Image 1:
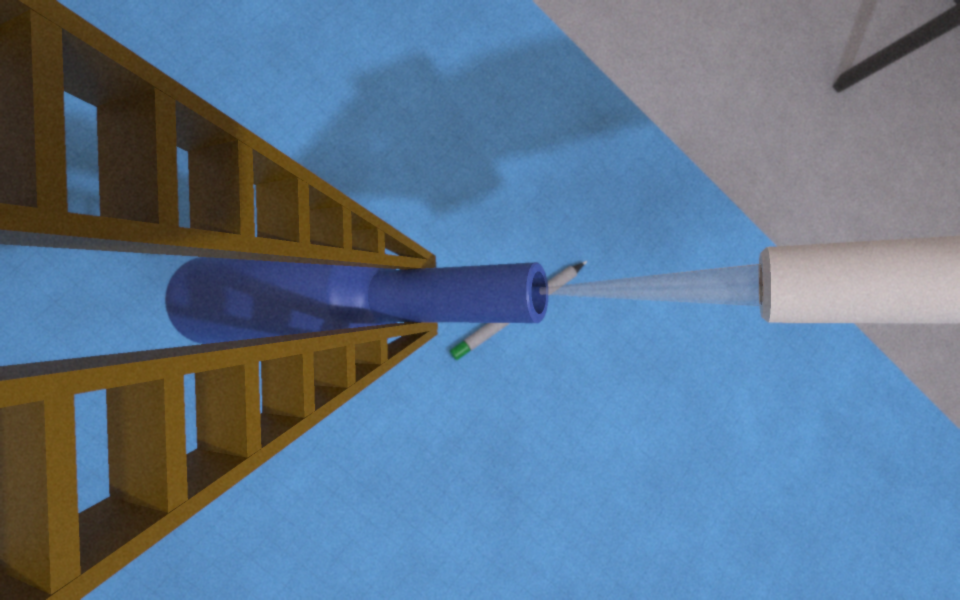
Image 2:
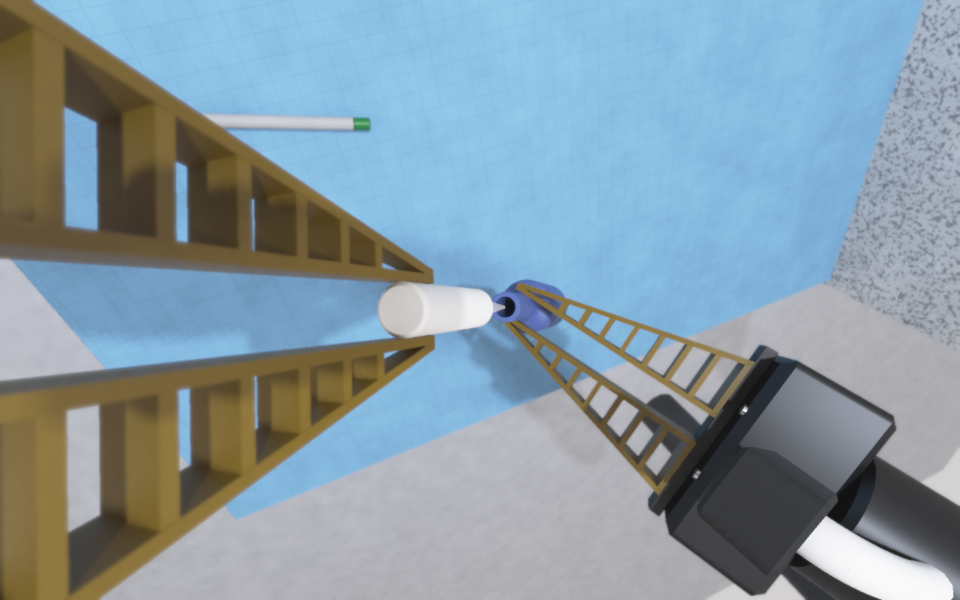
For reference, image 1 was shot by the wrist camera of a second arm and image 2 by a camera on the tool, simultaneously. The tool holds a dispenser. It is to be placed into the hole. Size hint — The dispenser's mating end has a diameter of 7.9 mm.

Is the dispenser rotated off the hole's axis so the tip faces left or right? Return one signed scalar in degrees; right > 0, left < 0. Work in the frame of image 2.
0
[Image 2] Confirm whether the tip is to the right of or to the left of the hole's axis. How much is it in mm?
0.7 mm left
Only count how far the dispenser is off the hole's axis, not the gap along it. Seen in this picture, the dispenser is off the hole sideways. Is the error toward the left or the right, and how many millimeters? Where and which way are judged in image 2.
Toward the left, 0.7 mm
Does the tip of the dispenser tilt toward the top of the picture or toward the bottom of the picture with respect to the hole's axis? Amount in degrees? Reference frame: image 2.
0°
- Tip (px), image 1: (540, 290)
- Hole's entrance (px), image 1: (539, 292)
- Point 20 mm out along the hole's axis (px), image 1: (630, 290)
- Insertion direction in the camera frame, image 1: [-0.89, 0.01, 0.46]
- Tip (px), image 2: (503, 307)
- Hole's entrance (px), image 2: (505, 307)
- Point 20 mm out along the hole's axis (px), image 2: (493, 307)
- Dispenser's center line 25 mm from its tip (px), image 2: (488, 307)
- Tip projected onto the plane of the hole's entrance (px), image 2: (503, 307)
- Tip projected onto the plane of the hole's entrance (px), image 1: (540, 290)
